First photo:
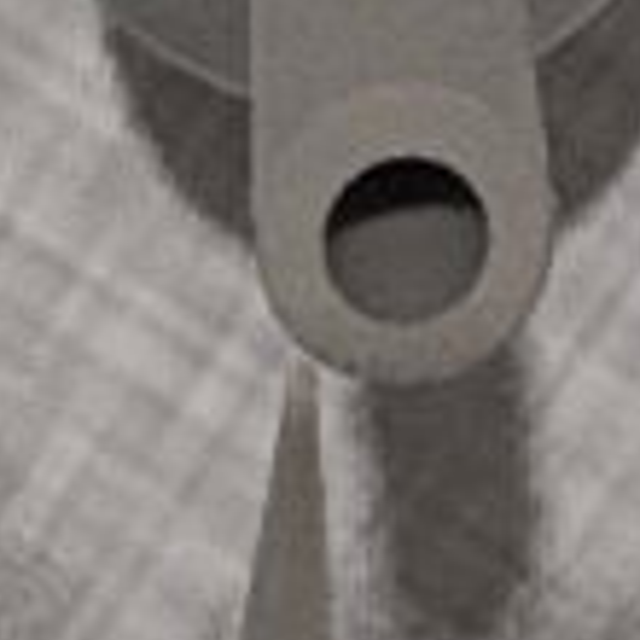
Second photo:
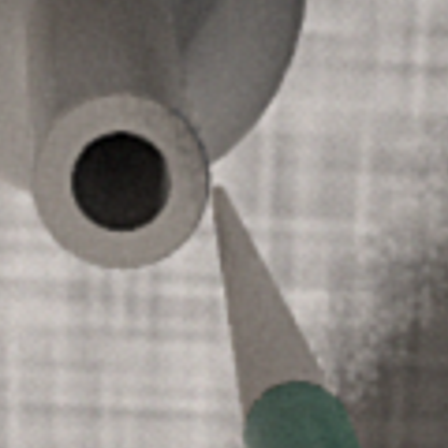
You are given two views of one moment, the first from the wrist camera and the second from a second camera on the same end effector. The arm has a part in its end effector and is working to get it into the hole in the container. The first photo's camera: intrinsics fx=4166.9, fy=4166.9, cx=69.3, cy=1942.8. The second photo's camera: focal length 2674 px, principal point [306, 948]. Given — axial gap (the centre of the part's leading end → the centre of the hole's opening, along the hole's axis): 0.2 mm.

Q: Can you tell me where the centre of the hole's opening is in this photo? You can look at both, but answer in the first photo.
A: [405, 241]
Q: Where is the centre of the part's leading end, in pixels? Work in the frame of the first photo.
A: [302, 370]
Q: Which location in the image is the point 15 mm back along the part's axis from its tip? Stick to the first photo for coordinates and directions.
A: [295, 506]
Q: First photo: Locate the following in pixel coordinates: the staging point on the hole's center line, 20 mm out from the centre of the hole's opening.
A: [421, 418]
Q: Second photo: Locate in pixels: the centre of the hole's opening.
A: [121, 182]
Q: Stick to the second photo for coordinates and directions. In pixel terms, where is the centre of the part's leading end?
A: [217, 193]
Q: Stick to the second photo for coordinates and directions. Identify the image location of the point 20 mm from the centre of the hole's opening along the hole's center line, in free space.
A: [132, 252]
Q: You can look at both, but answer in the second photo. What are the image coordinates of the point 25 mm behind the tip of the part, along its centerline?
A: [251, 293]
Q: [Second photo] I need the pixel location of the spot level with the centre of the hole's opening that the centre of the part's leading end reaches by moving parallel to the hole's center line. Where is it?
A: [217, 192]
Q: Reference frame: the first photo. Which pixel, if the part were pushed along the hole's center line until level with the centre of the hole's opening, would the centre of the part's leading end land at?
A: [302, 369]
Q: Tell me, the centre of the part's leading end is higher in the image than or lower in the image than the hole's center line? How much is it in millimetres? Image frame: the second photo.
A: 1.0 mm lower
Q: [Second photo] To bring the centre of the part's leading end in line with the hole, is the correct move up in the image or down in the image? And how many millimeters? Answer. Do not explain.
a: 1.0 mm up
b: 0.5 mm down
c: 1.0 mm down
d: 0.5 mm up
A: a
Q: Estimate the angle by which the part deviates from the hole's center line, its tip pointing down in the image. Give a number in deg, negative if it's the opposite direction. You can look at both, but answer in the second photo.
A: -1.8
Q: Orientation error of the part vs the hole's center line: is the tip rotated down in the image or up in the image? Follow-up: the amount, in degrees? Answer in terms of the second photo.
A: 1.8 degrees up
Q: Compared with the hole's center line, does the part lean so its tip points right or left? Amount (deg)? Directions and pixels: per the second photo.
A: 1.4 degrees left
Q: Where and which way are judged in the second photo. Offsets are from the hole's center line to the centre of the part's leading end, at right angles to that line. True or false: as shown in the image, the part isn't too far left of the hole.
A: True
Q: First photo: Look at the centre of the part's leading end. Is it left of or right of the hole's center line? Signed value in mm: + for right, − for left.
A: -5.3
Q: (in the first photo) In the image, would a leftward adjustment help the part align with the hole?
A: No
